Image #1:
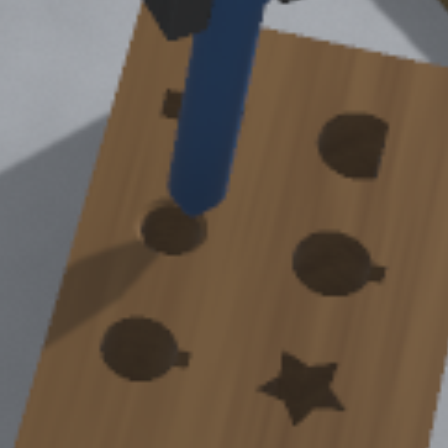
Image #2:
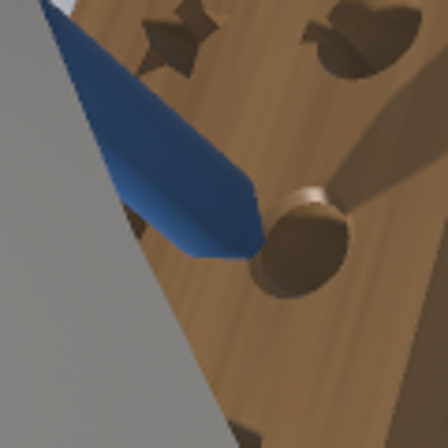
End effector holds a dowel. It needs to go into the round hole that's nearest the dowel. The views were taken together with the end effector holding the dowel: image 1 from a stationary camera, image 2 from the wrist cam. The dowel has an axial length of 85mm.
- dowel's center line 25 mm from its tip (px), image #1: (209, 123)
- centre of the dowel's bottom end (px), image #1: (193, 207)
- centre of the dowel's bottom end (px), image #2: (248, 242)
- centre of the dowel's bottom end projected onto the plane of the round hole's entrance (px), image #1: (190, 220)
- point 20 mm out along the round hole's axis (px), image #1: (184, 162)
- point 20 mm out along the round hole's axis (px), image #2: (188, 143)
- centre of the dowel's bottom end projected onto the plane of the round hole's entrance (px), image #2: (269, 260)
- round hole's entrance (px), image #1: (171, 227)
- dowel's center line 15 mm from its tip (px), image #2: (165, 170)
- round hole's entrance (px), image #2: (298, 242)
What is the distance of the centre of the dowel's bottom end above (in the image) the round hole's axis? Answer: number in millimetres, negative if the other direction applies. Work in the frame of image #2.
-3.6
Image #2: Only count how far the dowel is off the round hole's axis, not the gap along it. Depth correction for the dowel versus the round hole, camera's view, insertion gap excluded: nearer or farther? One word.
nearer
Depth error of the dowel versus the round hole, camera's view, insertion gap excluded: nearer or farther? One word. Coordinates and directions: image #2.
farther
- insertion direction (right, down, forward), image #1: [0.01, 0.52, 0.86]
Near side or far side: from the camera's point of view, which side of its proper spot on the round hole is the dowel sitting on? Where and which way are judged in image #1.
Far side
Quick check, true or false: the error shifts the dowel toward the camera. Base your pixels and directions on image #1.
False
